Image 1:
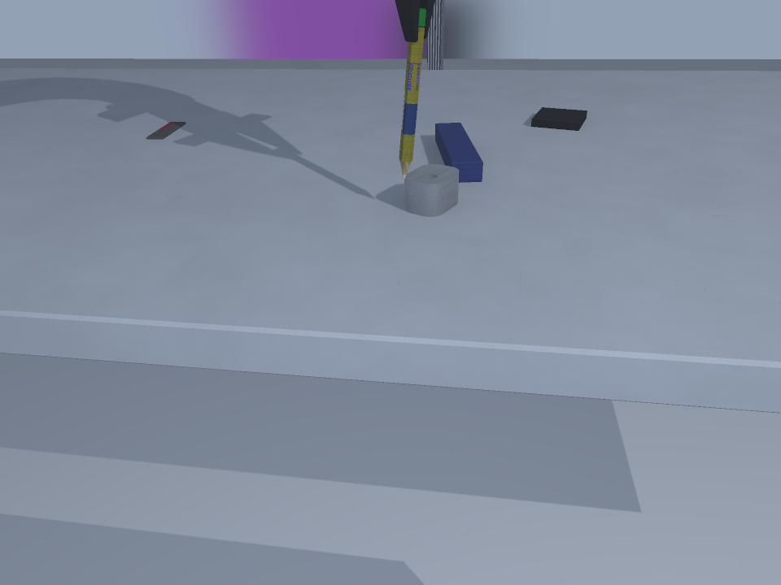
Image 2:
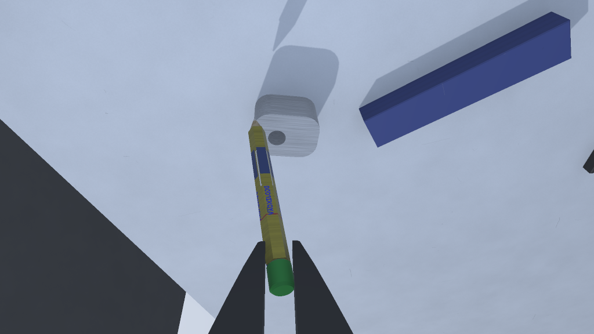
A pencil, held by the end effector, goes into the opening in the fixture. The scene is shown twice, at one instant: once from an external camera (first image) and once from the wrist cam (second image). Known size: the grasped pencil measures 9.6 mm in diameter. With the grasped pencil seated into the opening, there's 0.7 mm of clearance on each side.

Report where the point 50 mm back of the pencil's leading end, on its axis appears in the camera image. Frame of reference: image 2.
(264, 177)
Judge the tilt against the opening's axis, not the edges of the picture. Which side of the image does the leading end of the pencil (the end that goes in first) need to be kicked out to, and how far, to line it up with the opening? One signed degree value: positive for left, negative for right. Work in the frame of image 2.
-7°
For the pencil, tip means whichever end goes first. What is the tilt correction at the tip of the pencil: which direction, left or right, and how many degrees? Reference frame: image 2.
Right, 7°
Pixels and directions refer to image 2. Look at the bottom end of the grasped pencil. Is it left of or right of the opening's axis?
left
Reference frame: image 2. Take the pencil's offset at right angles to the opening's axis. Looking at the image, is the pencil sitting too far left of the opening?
Yes
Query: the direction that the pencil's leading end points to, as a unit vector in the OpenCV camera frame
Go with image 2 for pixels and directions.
[-0.18, -0.66, 0.73]
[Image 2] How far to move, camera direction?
13.3 mm away from the camera.
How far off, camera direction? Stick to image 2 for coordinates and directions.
13.3 mm too close to the camera.
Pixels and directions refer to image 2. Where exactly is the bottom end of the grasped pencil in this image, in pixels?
(254, 119)
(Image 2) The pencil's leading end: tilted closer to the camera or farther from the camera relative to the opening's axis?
closer
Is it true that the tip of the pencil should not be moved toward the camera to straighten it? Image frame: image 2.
Yes
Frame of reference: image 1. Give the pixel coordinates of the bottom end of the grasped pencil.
(404, 178)
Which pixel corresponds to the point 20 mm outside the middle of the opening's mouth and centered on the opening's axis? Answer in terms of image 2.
(277, 158)
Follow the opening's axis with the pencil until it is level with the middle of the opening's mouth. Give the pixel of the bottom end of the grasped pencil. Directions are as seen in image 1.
(404, 178)
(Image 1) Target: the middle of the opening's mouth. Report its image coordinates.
(429, 176)
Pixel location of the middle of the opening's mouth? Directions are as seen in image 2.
(276, 138)
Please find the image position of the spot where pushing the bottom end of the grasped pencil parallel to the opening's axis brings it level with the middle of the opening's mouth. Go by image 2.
(254, 119)
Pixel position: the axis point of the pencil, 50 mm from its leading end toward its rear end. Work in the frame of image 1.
(410, 105)
